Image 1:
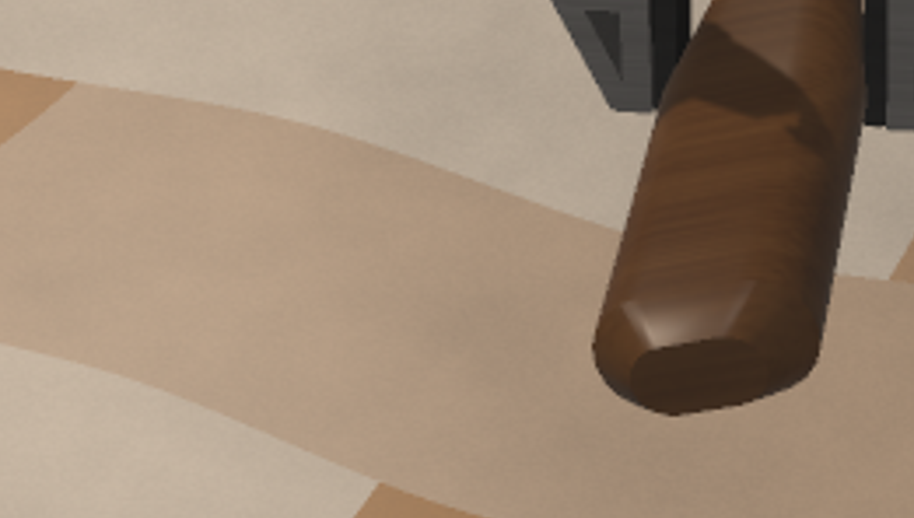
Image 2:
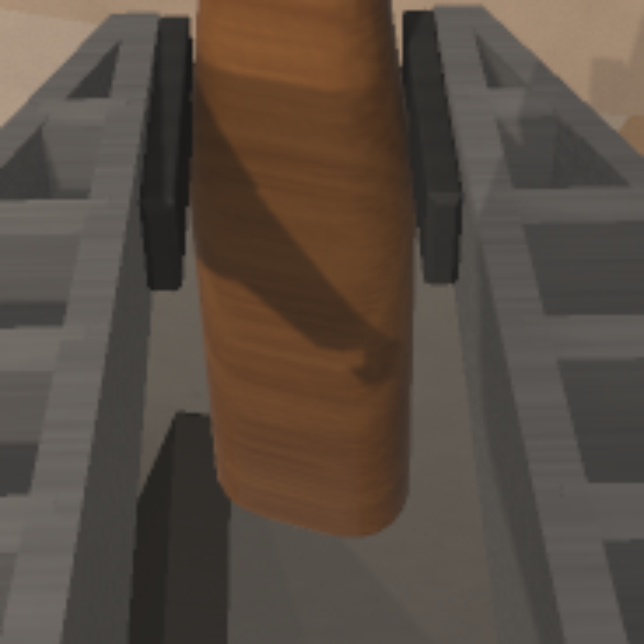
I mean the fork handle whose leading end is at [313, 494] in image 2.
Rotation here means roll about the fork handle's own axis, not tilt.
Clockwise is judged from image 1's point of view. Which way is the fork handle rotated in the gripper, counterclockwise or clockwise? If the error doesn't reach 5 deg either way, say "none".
Counterclockwise
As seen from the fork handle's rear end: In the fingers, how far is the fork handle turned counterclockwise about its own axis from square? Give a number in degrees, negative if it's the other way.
-16
